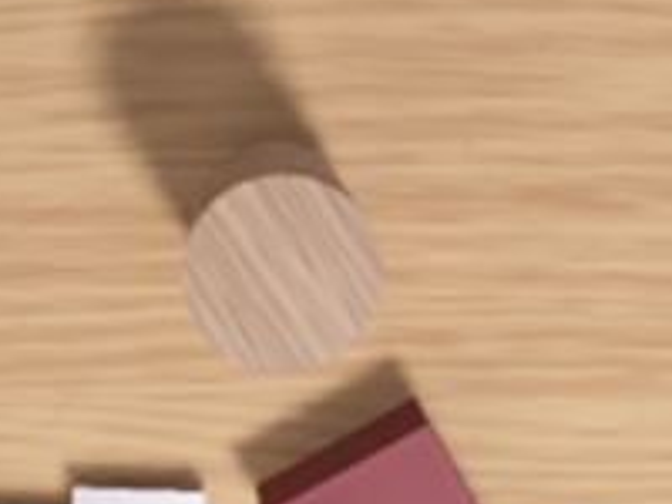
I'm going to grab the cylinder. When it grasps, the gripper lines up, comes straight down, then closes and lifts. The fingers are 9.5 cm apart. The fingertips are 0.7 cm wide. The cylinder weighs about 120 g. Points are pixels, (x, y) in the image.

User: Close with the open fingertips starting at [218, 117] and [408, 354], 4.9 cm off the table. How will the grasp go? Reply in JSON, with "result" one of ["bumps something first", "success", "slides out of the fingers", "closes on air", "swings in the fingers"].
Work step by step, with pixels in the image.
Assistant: Way in: clear.
The fingers overlap it by 3.3 cm from their tips.
Width at the pads: 5.5 cm
Once gripped, the pads press on it about 10° from head-on.
Weight: about 120 g
Center of mass: [277, 245], 1.2 cm horizontally from the middle of where it's gripped
The pads can hold that.
Answer: {"result": "success"}
